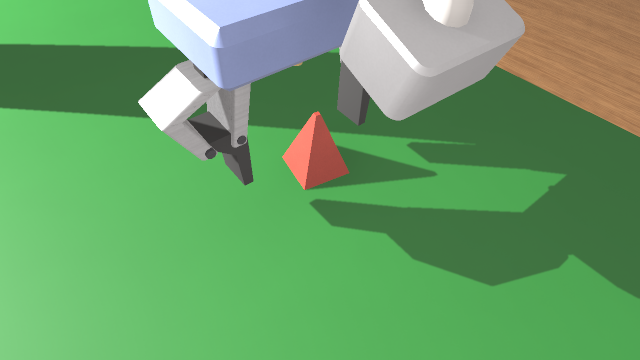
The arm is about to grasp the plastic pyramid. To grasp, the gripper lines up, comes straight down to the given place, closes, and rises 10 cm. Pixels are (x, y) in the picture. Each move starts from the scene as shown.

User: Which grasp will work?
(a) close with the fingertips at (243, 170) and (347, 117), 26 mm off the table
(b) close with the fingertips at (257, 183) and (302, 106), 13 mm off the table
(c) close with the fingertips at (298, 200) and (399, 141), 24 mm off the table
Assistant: (a)
